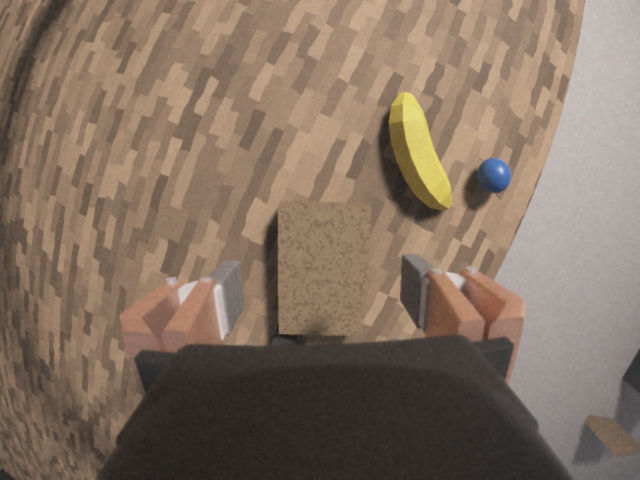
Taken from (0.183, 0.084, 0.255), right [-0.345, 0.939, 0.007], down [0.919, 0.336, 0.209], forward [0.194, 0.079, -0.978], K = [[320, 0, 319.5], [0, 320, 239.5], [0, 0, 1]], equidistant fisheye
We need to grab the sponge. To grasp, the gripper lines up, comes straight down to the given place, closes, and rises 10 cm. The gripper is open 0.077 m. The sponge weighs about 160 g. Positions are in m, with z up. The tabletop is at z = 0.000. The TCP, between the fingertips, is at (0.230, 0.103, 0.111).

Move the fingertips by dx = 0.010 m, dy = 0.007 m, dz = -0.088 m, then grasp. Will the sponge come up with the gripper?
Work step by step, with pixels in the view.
Open fingertips: (273, 259) and (375, 255)
Their height above the table: 0.022 m
Way in: clear.
The fingers overlap it by 0.006 m from their tips.
Width at the pads: 0.067 m
Once gripped, the pads press on it head-on.
Weight: about 160 g
Center of mass: (322, 268), 0.012 m horizontally from the middle of where it's gripped
The pads can hold that.
Answer: Yes.
